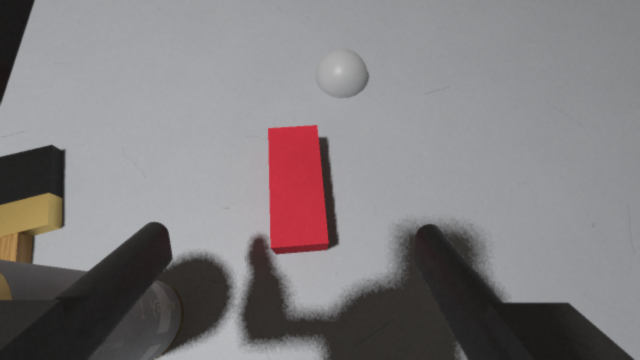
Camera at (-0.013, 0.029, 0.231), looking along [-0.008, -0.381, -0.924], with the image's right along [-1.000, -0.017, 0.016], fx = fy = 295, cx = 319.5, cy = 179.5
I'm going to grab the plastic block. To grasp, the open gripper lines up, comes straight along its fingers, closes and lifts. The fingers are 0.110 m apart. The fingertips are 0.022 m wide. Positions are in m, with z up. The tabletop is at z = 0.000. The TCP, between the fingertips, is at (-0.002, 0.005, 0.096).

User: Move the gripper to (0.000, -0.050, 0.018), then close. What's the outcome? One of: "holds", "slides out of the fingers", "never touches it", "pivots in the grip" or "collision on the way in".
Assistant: holds

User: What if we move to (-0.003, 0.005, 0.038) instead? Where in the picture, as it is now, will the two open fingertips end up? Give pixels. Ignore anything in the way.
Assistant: (214, 260) and (387, 261)

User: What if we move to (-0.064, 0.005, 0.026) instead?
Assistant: (310, 264) and (473, 265)

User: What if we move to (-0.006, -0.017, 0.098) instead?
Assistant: (187, 196) and (418, 198)

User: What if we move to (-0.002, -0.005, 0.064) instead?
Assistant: (200, 235) and (394, 236)
